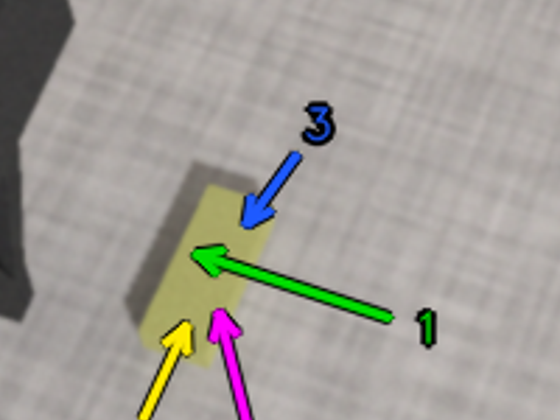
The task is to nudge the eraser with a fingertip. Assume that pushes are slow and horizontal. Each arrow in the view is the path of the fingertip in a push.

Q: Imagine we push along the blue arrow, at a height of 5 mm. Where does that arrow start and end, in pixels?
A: From (295, 156) to (247, 223)

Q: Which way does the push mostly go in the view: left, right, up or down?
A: down

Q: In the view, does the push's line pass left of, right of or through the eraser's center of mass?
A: Through it

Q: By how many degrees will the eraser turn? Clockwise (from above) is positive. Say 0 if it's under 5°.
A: 0
